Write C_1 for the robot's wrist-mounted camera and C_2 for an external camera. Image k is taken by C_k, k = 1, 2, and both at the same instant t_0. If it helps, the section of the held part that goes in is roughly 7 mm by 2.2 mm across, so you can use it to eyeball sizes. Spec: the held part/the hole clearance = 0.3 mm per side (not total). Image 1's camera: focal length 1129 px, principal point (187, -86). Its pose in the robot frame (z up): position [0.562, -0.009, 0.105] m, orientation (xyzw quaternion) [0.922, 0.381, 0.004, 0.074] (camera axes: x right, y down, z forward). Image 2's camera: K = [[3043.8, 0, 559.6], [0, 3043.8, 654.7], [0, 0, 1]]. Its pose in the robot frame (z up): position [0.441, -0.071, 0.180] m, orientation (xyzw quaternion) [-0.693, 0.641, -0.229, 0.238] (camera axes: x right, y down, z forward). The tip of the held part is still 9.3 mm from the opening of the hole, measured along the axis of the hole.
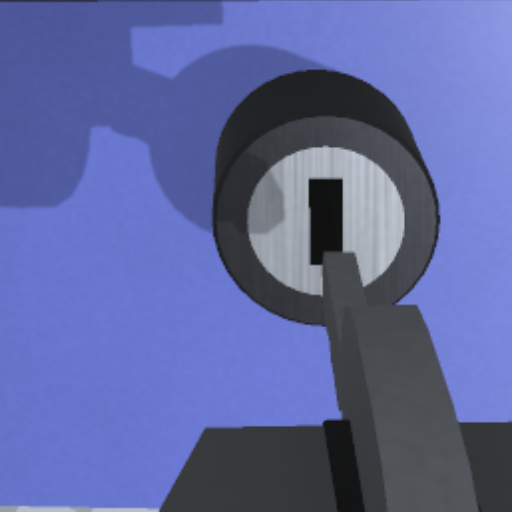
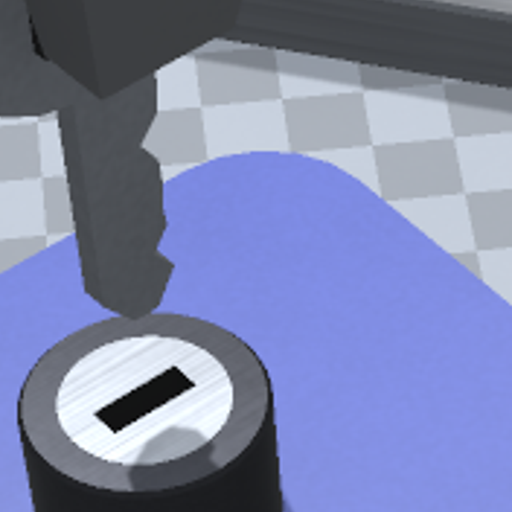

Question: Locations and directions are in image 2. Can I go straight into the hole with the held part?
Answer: Yes. It's lined up and straight, so guide it straight in.
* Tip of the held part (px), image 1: (337, 279)
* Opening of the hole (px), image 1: (325, 221)
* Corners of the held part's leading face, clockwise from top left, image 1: (321, 266), (351, 265), (352, 291), (322, 292)
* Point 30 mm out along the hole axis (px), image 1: (363, 436)
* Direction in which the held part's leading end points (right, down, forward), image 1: [0.04, -0.14, 0.99]
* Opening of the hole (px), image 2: (144, 399)
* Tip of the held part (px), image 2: (137, 306)
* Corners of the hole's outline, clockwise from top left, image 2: (92, 413), (174, 365), (196, 385), (114, 434)
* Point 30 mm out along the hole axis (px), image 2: (102, 89)
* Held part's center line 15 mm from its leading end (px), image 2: (115, 148)
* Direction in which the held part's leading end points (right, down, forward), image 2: [-0.01, 0.63, 0.78]
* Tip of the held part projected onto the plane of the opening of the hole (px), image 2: (149, 394)
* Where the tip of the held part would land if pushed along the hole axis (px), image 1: (328, 228)
